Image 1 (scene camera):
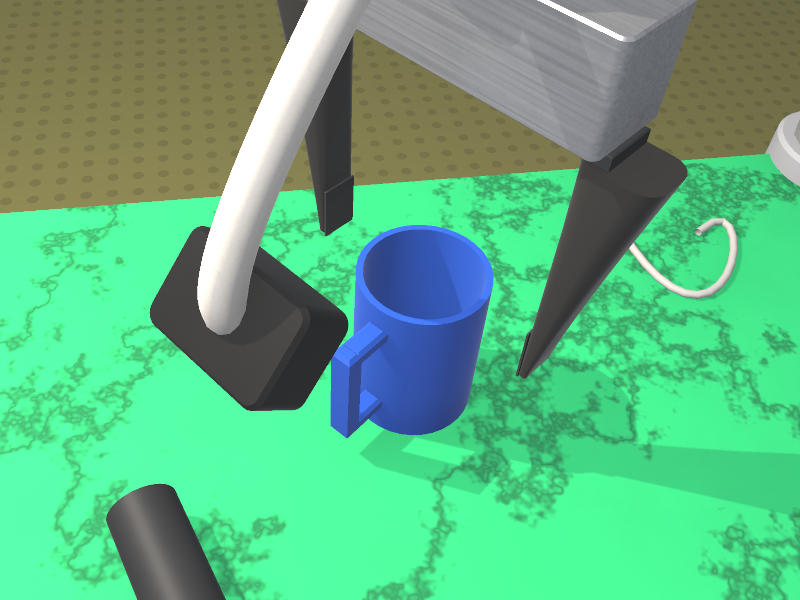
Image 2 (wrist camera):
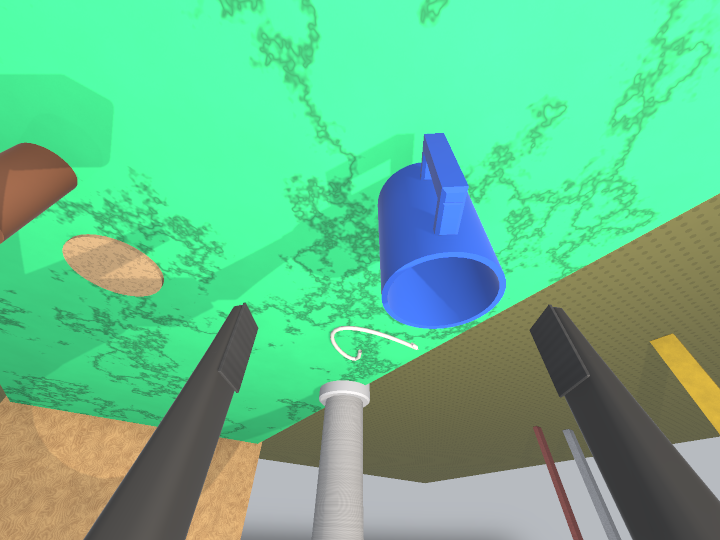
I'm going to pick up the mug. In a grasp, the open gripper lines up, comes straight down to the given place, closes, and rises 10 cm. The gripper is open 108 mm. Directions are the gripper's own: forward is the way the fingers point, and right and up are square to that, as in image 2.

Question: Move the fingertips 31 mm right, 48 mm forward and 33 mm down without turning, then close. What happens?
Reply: It's held firmly, and lifts cleanly.
